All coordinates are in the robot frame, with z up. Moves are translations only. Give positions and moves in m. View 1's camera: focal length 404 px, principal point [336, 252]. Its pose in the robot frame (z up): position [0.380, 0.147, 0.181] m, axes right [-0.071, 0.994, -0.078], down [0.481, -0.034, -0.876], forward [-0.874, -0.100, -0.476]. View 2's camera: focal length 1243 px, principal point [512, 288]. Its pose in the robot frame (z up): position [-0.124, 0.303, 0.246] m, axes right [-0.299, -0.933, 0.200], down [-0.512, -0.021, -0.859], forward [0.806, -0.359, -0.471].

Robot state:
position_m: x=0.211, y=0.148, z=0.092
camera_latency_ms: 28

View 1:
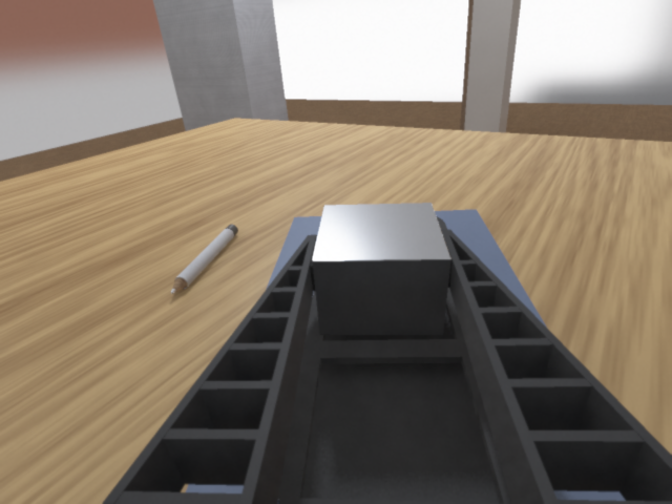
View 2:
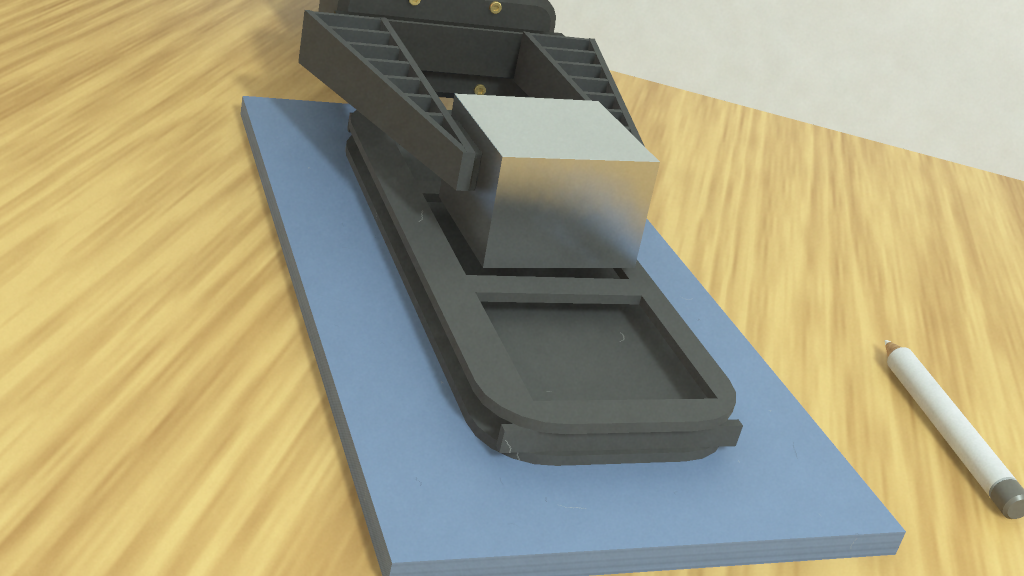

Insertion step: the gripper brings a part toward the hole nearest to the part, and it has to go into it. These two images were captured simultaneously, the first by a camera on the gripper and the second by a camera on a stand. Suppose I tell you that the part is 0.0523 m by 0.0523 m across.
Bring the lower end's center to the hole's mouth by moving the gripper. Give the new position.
x=0.211, y=0.152, z=0.090
